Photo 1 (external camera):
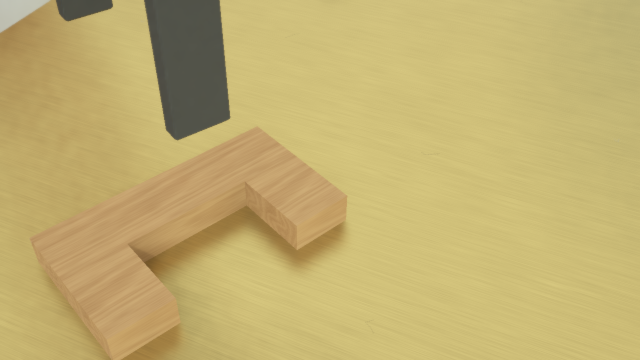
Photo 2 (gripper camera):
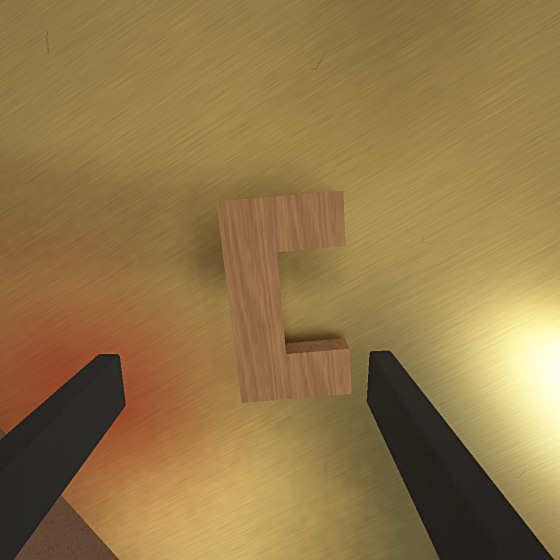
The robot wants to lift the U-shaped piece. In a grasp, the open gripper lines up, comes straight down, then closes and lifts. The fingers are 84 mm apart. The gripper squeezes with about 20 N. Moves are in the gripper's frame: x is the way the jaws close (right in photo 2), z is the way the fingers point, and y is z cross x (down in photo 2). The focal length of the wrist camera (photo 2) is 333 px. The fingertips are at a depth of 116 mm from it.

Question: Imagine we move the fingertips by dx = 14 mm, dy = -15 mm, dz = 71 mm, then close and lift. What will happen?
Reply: It's held firmly, and lifts cleanly.

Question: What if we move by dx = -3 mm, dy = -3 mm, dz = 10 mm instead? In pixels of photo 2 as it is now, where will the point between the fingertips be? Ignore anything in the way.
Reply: (241, 357)

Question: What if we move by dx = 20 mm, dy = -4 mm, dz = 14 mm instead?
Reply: (302, 349)

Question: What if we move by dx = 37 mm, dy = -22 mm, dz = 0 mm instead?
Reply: (355, 316)
